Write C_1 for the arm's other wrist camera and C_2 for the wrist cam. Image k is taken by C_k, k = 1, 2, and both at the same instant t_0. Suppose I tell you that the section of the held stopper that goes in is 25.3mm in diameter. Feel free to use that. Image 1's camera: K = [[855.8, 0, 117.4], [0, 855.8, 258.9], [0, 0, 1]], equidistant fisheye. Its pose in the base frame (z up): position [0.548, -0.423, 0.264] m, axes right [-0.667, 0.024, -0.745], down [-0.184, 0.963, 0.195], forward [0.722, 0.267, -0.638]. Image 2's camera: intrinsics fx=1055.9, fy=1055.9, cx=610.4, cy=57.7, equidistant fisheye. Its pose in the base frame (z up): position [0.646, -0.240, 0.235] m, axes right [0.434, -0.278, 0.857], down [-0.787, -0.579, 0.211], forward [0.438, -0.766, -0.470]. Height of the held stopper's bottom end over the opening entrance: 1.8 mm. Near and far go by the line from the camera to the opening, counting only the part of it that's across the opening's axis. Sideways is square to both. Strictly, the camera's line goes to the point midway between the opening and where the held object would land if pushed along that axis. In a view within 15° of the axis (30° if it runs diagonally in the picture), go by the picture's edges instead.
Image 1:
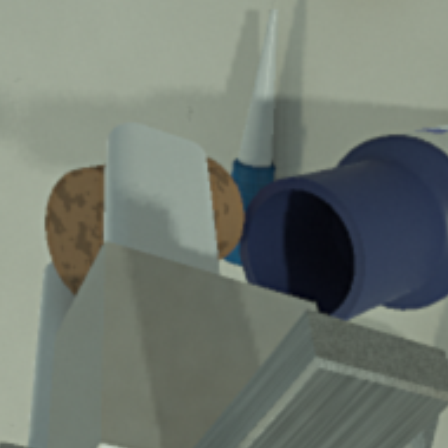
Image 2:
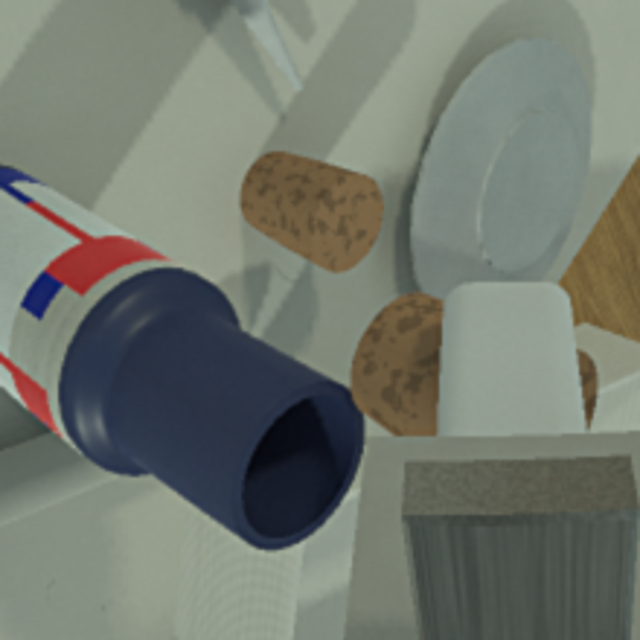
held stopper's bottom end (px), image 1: (200, 208)
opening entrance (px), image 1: (299, 255)
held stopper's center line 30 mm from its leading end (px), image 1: (93, 240)
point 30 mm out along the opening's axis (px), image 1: (191, 290)
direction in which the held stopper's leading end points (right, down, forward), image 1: [0.71, -0.23, 0.66]
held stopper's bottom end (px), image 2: (399, 356)
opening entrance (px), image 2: (301, 468)
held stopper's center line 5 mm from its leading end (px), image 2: (421, 367)
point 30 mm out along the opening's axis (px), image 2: (452, 553)
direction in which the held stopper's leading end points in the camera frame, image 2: [-0.83, -0.23, 0.51]
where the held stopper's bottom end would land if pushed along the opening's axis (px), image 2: (391, 352)
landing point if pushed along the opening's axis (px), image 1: (206, 207)
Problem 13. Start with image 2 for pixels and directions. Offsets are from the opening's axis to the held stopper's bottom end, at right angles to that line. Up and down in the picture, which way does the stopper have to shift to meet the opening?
Down
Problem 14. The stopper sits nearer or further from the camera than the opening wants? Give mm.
Further, 7.1 mm.
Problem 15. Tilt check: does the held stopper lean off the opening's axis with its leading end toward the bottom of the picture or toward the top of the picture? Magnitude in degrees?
up, 2.5°
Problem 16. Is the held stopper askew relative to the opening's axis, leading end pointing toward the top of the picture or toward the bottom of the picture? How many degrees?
up, 2.5°
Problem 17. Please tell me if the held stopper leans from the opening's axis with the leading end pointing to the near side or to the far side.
far side
